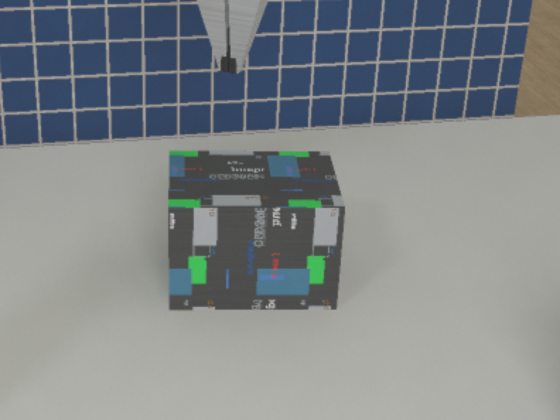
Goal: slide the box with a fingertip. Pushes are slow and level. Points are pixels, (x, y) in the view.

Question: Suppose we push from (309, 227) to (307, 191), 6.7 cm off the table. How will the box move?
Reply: It slides, and turns counterclockwise by about 25° (seen from above).
